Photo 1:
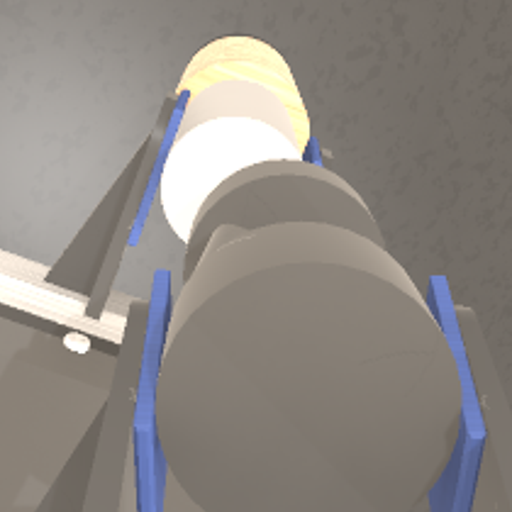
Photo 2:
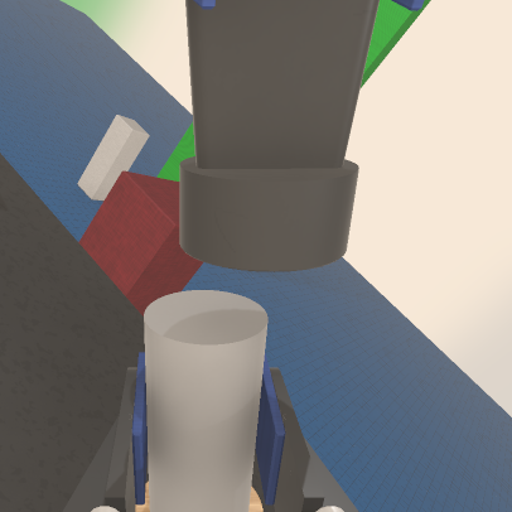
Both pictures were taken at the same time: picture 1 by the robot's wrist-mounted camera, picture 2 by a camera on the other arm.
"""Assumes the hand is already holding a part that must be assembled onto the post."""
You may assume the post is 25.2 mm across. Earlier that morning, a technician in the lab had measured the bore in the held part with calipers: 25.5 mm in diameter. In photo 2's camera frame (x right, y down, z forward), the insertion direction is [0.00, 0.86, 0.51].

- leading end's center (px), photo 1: (282, 253)
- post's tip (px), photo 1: (234, 190)
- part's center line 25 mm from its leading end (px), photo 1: (289, 298)
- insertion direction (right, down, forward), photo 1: [0.01, -0.30, 0.95]
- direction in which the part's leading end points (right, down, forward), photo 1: [0.01, -0.27, 0.96]
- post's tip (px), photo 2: (205, 314)
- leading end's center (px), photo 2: (261, 244)
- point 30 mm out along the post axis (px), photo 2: (211, 160)
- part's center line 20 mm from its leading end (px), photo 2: (270, 126)
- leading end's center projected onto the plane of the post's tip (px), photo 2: (254, 322)
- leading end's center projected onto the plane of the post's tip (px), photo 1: (279, 227)
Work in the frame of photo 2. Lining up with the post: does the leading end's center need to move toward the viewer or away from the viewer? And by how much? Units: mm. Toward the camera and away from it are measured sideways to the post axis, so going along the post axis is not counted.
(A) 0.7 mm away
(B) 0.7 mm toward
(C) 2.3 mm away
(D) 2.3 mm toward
C
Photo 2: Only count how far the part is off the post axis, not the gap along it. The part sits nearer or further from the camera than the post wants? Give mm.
Nearer, 2.3 mm.
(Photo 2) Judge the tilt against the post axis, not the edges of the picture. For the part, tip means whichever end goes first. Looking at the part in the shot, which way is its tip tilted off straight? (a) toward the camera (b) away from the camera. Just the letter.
a
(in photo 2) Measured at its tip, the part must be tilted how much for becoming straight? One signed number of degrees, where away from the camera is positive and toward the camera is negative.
+2°
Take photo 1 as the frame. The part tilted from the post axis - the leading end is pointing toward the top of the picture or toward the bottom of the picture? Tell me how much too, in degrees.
2 degrees down
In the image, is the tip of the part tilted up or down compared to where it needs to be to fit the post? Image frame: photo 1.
down
